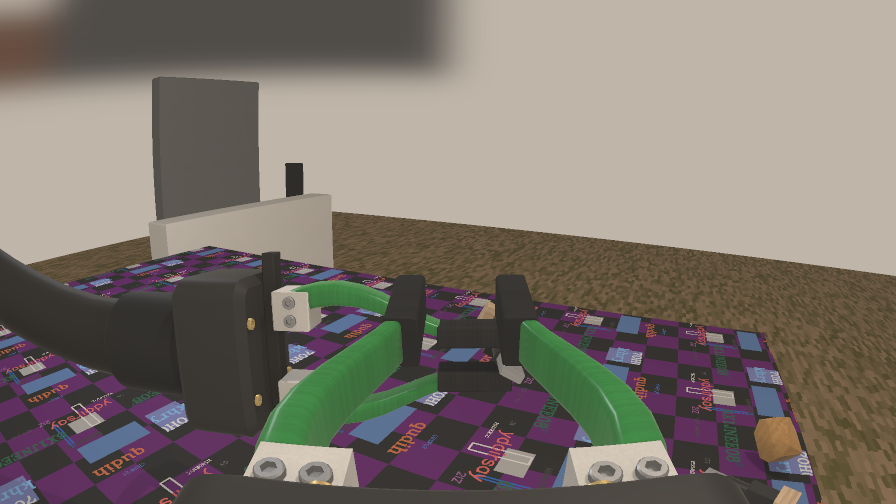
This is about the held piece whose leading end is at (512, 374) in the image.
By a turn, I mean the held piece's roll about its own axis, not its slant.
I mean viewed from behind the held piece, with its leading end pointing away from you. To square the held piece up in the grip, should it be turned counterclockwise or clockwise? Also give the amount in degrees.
clockwise, 29.6°
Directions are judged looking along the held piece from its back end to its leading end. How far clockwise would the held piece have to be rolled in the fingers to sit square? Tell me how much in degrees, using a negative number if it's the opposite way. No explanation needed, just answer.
29.6
